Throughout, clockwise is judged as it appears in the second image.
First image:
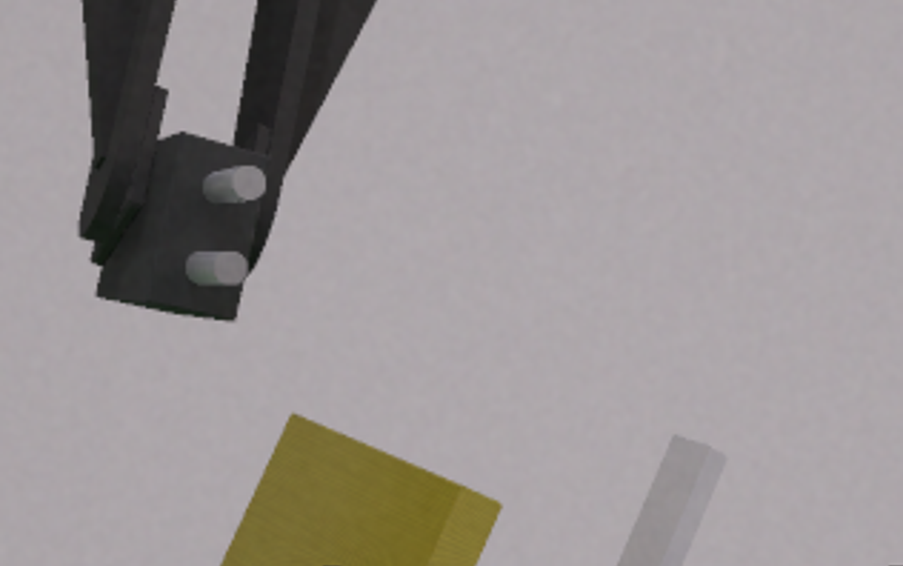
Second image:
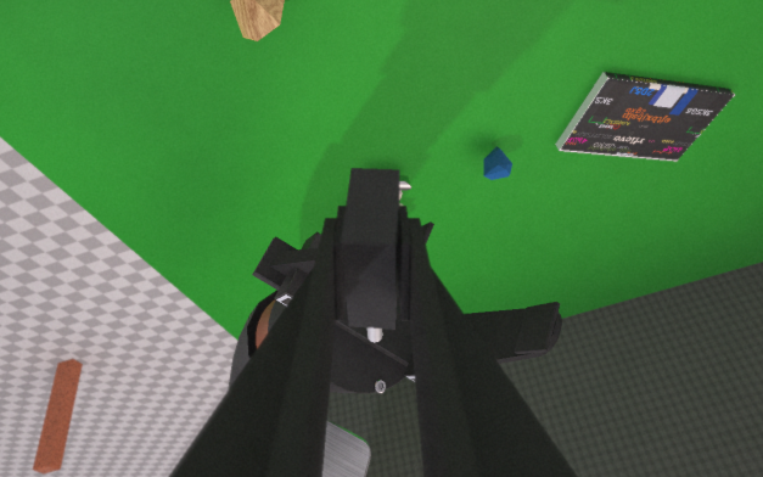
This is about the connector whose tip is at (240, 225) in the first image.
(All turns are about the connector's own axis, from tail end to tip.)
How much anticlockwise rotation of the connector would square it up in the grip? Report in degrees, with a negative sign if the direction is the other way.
4.5
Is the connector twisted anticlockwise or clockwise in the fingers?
clockwise
